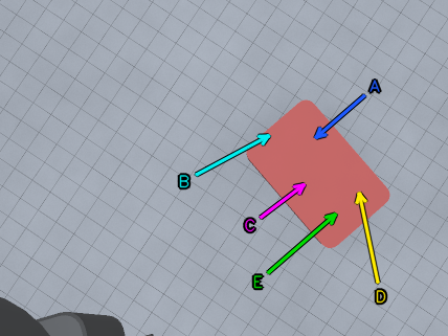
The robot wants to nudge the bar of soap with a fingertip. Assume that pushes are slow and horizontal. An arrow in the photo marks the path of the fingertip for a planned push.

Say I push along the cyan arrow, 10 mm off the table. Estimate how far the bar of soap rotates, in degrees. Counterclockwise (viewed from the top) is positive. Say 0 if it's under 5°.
-17
